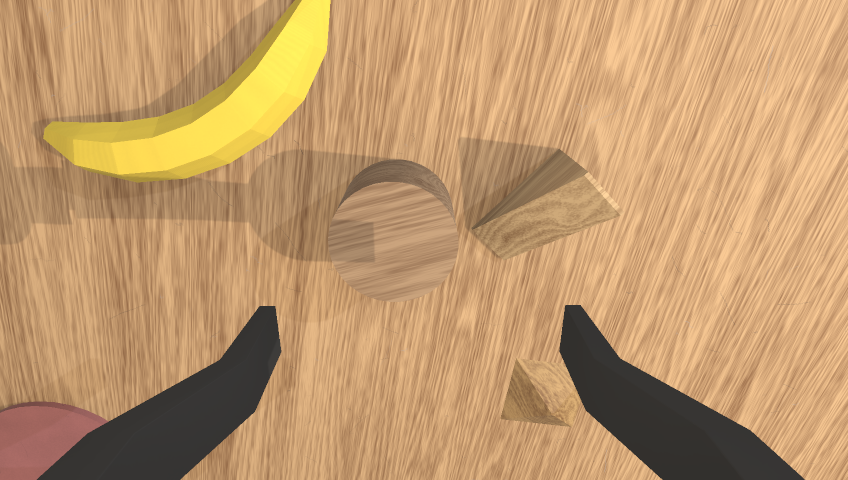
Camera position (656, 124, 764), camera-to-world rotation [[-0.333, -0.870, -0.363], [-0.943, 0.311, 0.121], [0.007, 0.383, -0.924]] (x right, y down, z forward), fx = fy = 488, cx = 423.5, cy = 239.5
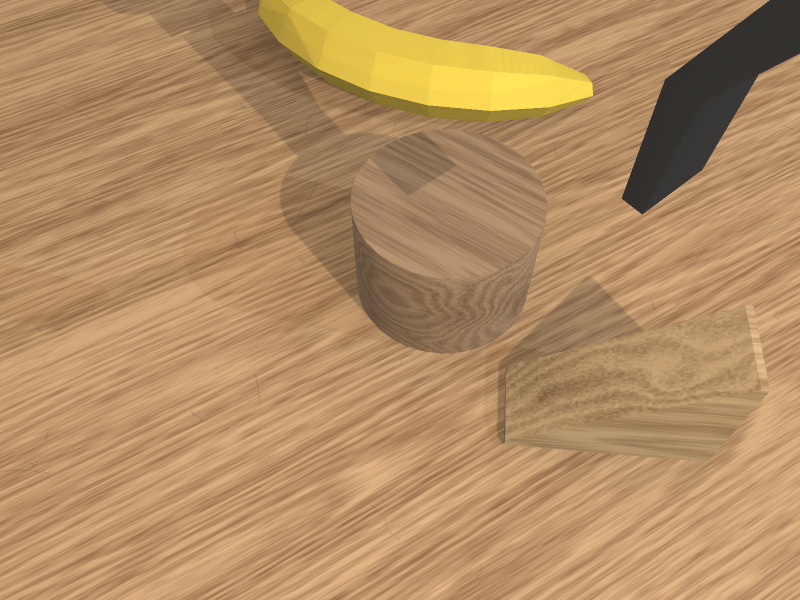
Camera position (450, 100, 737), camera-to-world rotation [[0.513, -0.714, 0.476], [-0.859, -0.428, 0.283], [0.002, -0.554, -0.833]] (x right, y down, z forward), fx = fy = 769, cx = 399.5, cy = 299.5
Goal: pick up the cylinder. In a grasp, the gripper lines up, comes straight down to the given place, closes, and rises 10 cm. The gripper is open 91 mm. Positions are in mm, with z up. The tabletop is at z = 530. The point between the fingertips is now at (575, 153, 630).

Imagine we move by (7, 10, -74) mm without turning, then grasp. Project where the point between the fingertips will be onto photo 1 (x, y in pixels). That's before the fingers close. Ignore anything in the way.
(395, 234)

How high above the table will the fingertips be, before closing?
26 mm

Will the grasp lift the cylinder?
Yes

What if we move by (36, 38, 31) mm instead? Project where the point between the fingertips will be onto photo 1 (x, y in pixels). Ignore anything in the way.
(226, 326)

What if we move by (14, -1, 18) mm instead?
(405, 322)
